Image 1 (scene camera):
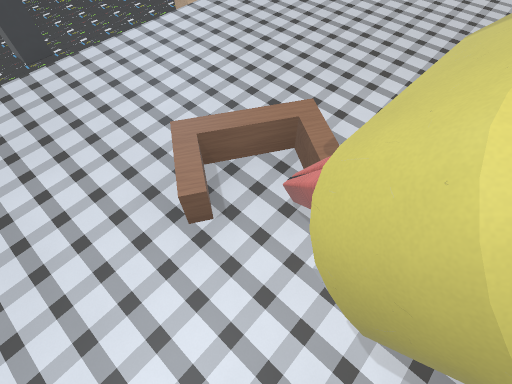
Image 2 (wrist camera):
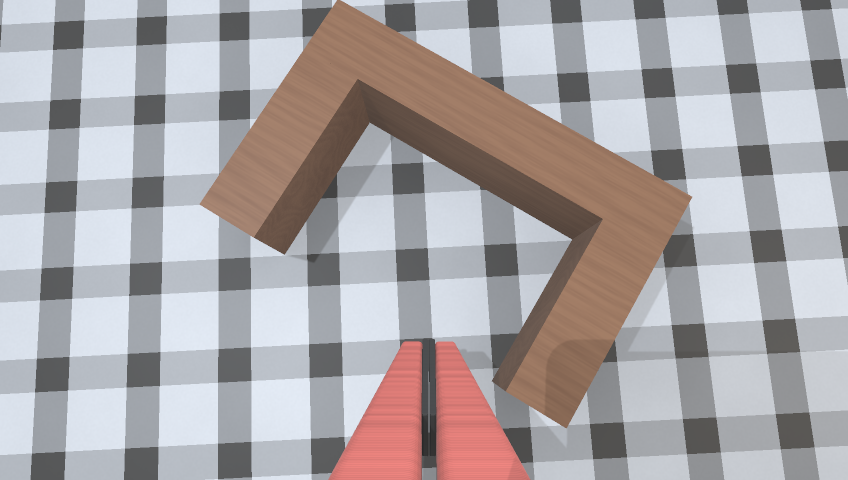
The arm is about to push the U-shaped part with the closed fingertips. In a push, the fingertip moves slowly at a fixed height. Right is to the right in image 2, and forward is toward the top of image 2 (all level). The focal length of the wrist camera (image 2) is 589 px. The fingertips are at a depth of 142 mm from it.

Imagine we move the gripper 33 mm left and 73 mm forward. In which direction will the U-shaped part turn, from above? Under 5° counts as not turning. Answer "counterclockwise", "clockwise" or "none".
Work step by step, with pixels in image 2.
The push goes from [428, 358] to [301, 75].
In image 2, it goes mostly up.
The center of mass is at [459, 187]. Projected to the push's height, it's at [460, 181].
The push's line passes left of the center of mass.
Pushing up, left of the center of mass, turns it clockwise.
Answer: clockwise

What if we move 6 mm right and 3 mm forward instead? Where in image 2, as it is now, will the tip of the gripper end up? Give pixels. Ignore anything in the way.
[452, 347]
